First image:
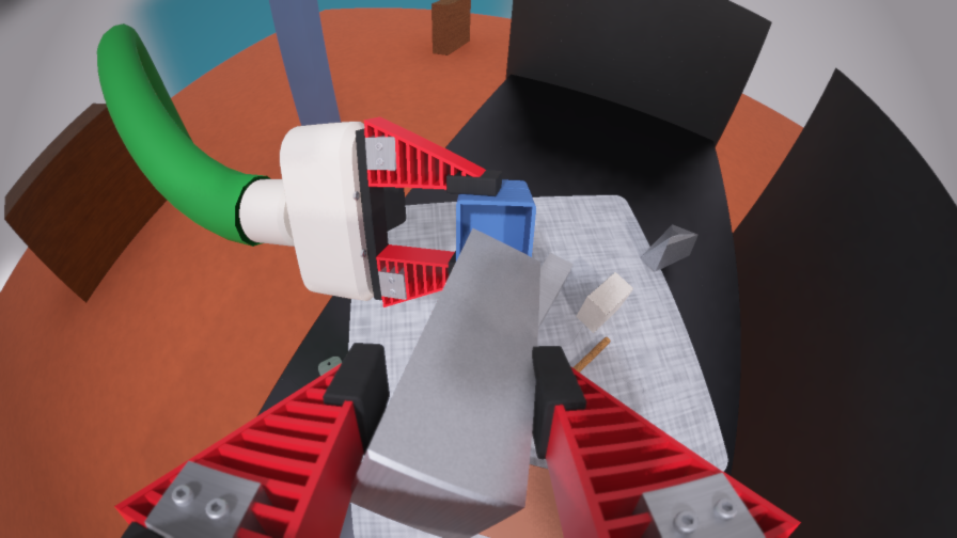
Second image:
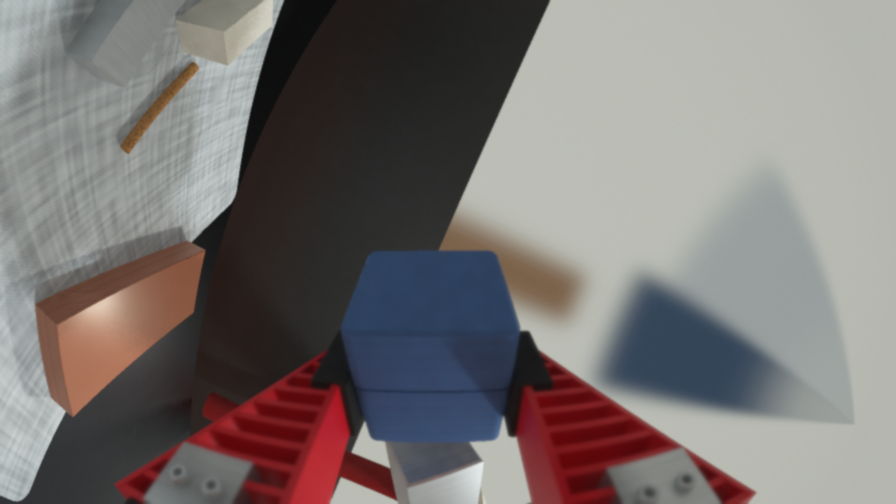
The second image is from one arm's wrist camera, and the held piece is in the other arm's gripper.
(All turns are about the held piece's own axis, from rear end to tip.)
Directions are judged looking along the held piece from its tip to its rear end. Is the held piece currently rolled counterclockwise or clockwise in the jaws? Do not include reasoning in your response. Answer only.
counterclockwise

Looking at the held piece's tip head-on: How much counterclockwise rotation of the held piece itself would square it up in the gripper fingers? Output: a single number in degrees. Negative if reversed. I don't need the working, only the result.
-23

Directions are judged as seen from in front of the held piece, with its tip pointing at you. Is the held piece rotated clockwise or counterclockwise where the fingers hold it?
counterclockwise
